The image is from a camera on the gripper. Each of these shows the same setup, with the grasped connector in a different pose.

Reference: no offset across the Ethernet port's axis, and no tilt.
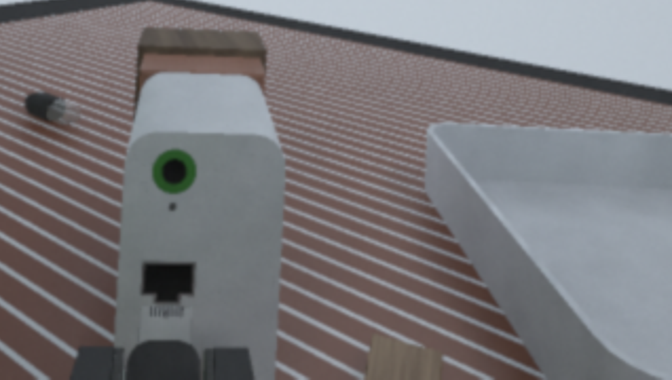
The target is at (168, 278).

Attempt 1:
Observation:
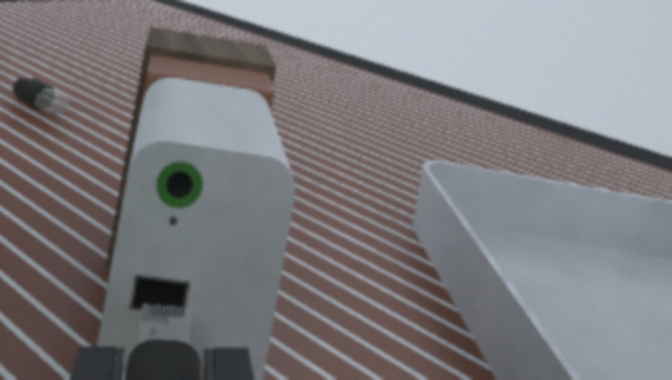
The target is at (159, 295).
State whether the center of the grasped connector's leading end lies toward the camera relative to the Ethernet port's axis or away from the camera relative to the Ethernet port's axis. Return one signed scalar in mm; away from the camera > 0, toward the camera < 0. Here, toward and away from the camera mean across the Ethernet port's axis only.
+0.2

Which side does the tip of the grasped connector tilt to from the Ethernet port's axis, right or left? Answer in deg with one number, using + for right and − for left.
0

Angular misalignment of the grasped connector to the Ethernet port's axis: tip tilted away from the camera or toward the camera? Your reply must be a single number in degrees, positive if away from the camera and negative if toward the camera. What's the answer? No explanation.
0

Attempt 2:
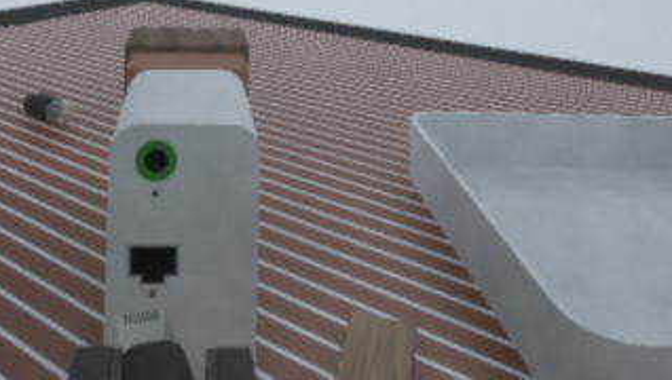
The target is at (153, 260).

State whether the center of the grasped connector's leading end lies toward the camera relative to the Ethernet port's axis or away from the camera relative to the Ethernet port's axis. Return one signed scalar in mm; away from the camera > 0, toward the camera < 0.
-1.2

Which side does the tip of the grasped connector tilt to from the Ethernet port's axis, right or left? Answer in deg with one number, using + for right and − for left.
-13

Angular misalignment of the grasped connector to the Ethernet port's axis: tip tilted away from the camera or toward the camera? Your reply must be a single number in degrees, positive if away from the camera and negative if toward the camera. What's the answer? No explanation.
+3

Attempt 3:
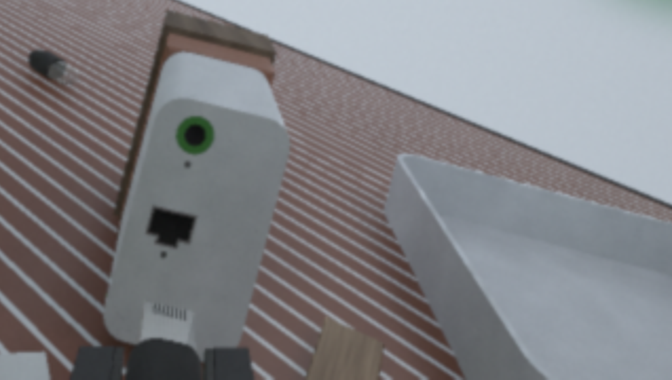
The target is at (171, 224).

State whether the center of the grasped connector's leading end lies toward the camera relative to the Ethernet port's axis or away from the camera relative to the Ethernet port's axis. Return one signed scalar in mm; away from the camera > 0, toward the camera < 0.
-0.1

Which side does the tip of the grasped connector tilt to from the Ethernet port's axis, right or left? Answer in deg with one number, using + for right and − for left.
0

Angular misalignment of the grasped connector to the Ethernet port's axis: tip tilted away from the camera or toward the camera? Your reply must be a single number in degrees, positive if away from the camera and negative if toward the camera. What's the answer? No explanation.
0

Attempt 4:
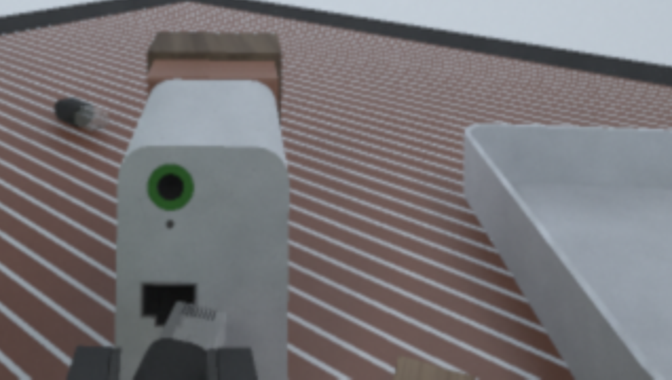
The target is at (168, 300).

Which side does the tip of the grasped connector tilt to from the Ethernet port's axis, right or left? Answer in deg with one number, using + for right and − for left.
+13

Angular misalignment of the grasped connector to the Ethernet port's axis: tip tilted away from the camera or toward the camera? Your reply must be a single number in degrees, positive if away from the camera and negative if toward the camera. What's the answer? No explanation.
-2

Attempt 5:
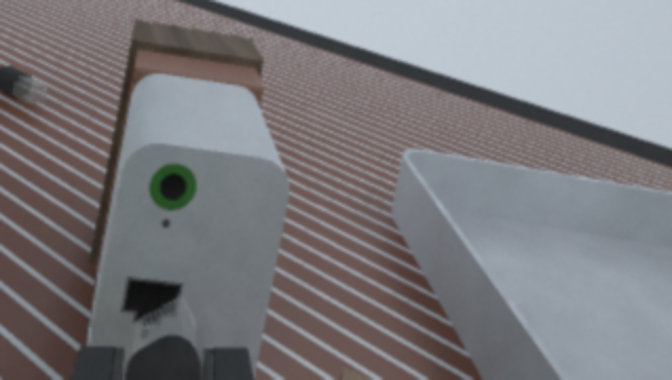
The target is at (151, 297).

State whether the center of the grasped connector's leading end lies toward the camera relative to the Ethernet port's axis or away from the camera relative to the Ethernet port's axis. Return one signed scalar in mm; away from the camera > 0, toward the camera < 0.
+0.5

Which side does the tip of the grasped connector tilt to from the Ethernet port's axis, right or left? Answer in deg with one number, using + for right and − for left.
+2

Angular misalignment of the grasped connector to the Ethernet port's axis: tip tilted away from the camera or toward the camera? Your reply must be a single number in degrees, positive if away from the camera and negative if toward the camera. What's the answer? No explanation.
+2

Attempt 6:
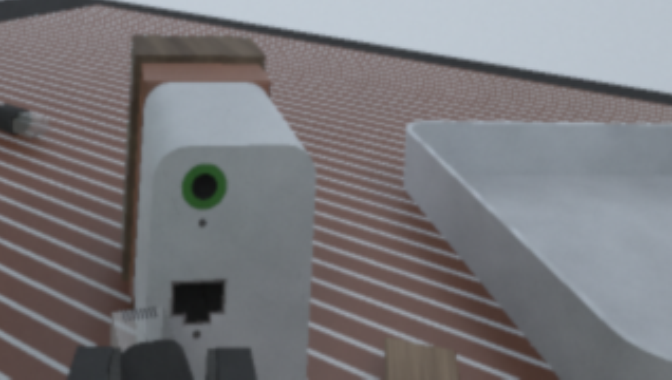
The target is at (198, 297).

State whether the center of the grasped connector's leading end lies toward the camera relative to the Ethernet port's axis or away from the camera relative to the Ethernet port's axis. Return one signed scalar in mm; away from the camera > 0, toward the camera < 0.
-3.1

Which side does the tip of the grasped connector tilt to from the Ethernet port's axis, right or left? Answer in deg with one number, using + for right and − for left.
-8

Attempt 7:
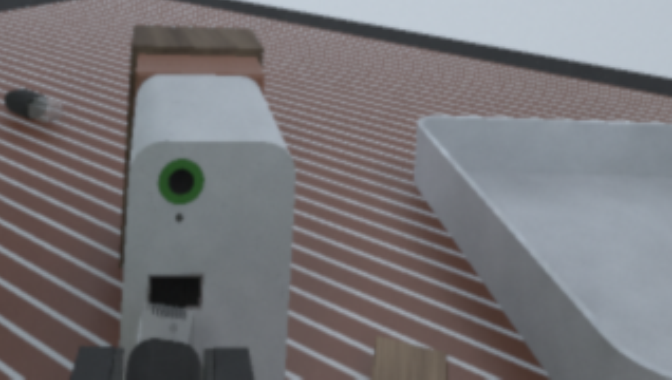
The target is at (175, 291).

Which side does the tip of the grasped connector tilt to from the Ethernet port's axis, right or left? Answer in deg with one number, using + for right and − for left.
+3

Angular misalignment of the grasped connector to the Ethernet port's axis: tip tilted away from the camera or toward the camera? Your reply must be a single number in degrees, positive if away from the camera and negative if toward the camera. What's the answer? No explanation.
+1
